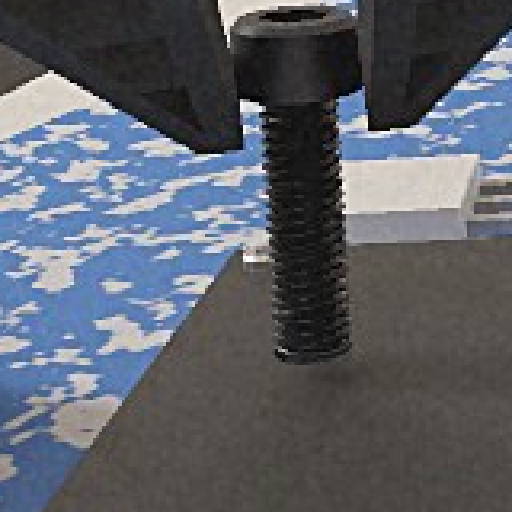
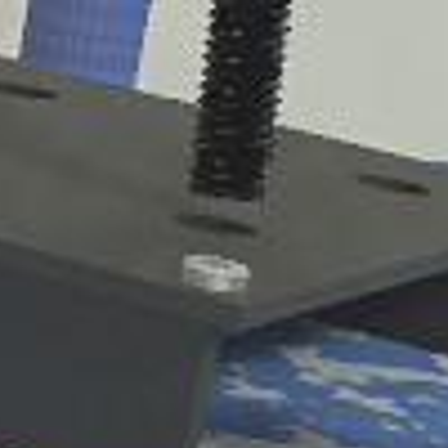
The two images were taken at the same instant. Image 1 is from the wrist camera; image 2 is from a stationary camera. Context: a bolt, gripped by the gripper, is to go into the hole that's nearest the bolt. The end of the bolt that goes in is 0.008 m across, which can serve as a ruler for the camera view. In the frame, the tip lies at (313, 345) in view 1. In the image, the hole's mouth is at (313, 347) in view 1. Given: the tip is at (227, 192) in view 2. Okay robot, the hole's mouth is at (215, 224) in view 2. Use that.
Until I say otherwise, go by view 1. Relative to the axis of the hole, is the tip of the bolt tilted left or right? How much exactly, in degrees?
4° left
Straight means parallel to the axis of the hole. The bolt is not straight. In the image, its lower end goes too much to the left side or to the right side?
left
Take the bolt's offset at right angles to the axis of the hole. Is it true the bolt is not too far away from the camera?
Yes
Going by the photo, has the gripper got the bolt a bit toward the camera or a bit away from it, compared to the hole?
A bit toward the camera, 4.9 mm.
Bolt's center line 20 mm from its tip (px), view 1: (301, 153)
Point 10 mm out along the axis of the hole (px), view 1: (300, 257)
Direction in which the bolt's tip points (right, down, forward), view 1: [0.05, 0.98, 0.17]
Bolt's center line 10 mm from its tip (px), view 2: (241, 82)
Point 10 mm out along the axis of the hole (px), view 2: (237, 114)
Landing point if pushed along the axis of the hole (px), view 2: (222, 216)
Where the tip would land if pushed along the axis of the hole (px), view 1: (316, 366)
